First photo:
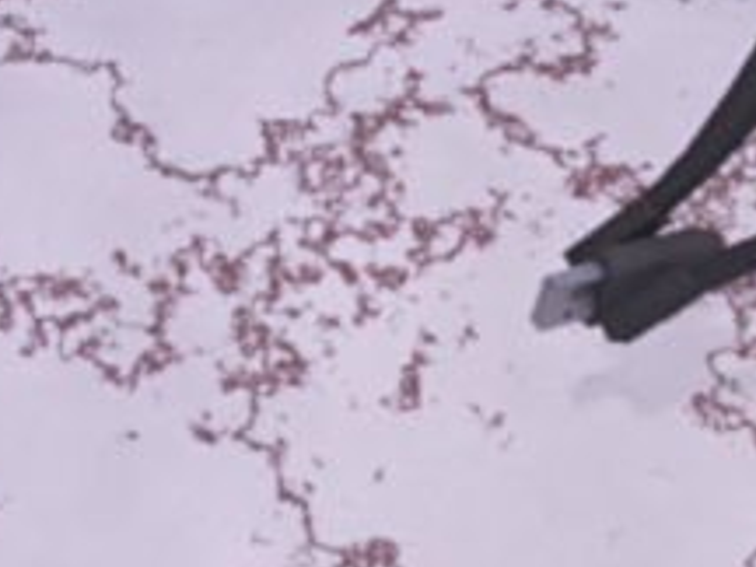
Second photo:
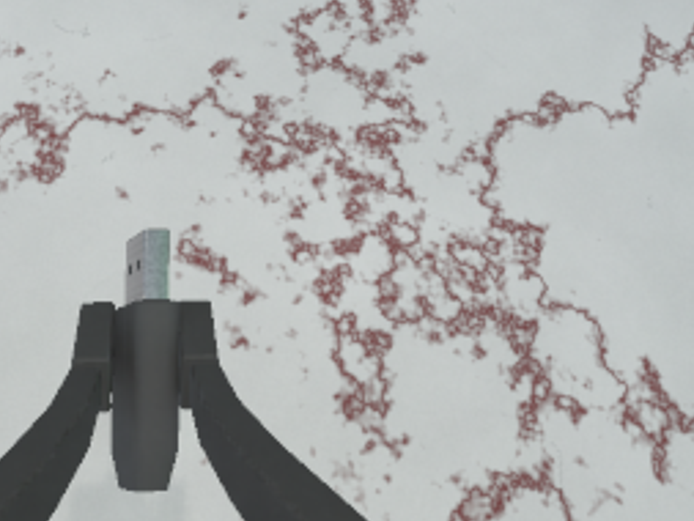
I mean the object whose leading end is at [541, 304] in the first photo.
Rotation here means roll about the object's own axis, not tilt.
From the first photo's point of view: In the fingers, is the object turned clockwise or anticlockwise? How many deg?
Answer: Anticlockwise, 16°

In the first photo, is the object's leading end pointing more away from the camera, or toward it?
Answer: Toward
